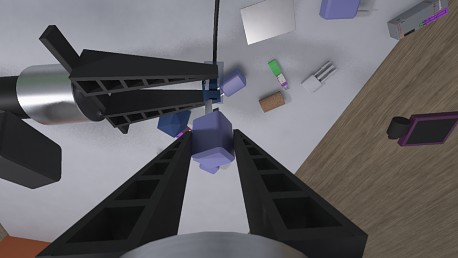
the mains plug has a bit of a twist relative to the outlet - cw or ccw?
ccw
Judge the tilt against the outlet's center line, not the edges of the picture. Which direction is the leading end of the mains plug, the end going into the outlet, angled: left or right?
left
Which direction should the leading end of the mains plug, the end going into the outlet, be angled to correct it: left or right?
right
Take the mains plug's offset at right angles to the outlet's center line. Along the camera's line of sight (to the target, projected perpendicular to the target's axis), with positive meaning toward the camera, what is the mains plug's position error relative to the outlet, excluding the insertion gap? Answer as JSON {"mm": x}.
{"mm": 2.5}
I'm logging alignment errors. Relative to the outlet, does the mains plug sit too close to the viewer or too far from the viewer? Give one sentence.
It sits too close to the viewer.
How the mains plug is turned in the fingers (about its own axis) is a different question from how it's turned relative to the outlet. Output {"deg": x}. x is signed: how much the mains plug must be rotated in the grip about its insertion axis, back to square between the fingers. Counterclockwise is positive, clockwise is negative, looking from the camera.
{"deg": -29.1}
